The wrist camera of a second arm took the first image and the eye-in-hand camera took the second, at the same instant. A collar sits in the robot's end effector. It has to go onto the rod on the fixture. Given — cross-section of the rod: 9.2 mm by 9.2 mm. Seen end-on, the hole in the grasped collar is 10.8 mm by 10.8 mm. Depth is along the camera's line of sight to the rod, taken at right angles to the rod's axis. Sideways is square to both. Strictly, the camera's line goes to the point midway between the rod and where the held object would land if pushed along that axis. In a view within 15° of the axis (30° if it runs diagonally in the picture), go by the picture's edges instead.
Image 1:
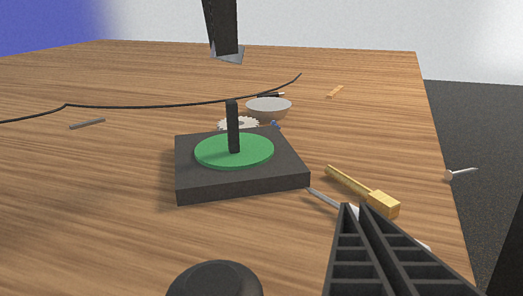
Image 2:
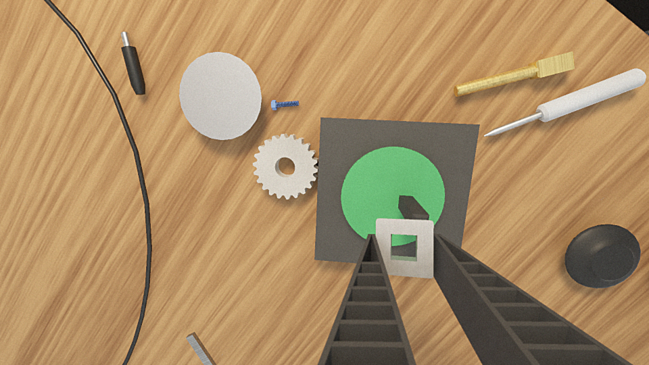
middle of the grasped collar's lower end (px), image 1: [225, 61]
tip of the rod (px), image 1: [231, 100]
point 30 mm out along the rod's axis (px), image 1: [229, 64]
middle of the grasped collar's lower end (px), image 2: [403, 244]
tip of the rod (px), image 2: [420, 223]
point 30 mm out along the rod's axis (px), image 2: [436, 244]
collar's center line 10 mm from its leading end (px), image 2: [403, 246]
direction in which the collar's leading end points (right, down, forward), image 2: [0.26, 0.10, 0.96]
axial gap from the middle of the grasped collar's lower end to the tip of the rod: 30 mm
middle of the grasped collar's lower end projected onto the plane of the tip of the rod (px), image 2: [394, 223]
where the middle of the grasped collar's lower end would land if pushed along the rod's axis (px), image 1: [227, 95]
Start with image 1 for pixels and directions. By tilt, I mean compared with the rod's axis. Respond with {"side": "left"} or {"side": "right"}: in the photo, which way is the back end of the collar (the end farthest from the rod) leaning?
{"side": "right"}
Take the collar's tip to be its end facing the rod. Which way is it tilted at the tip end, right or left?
left
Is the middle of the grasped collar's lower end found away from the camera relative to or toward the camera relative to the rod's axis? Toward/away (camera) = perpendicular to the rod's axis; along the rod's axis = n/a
away
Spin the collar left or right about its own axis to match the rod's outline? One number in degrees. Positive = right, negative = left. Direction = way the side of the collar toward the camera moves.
-3
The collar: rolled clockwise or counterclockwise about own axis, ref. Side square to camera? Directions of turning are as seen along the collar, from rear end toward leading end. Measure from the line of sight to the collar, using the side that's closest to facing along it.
counterclockwise
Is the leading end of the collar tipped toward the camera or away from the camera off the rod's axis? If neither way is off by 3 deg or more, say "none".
toward
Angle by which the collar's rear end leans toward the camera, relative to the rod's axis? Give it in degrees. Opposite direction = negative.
-14
